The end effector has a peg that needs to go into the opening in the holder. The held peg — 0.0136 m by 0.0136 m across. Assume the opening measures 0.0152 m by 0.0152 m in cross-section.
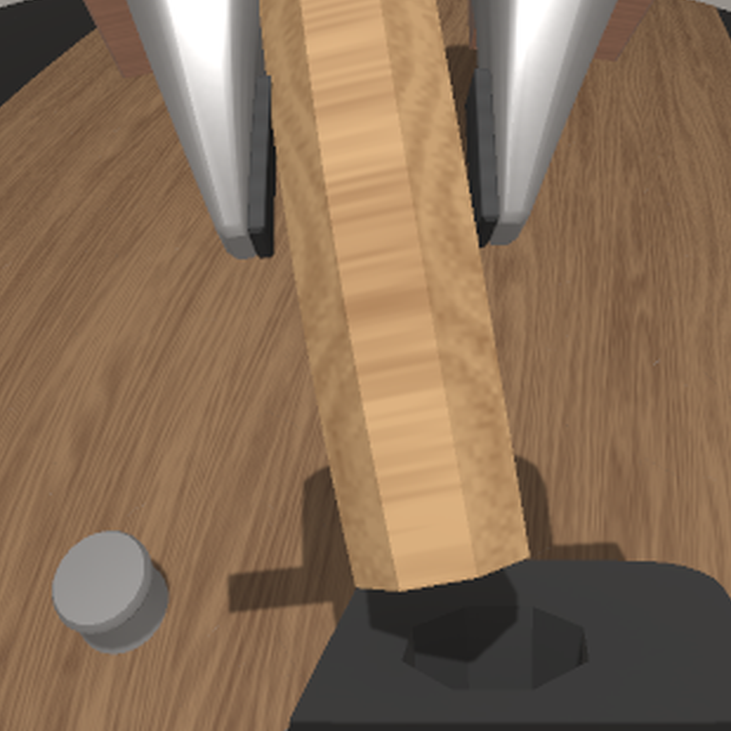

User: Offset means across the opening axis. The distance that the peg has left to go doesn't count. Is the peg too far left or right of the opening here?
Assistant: left
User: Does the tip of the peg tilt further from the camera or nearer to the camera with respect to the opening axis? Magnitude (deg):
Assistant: 8° nearer
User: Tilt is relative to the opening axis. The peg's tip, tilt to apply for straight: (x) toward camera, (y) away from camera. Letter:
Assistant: y
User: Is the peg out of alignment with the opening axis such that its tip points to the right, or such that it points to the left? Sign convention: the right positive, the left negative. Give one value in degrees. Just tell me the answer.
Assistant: 8
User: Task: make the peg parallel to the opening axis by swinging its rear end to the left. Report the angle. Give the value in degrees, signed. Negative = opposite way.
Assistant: -8
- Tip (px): (443, 563)
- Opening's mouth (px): (496, 643)
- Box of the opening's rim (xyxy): [403, 606, 587, 689]
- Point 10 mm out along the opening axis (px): (494, 530)
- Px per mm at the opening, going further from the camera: 5.4
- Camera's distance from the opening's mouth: 6.1 cm
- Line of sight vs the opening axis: 63°
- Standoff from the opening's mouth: 7 mm
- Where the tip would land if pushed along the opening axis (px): (447, 644)
